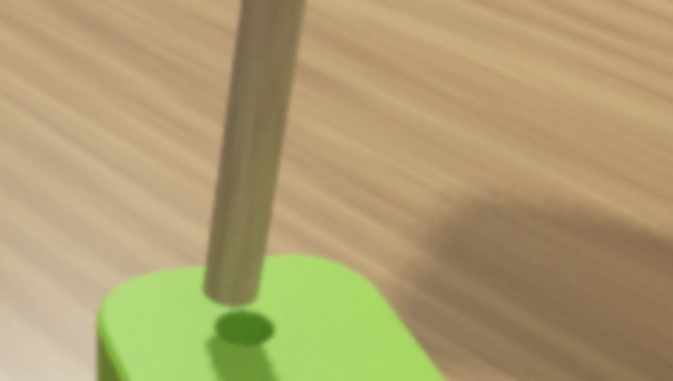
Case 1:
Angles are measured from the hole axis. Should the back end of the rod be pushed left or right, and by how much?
Left, 4°
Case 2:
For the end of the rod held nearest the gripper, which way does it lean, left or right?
right
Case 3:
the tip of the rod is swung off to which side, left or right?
left
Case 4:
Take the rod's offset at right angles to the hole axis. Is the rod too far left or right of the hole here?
left
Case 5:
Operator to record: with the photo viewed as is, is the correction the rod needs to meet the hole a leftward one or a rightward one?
Rightward
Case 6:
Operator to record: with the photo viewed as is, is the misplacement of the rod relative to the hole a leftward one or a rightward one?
Leftward
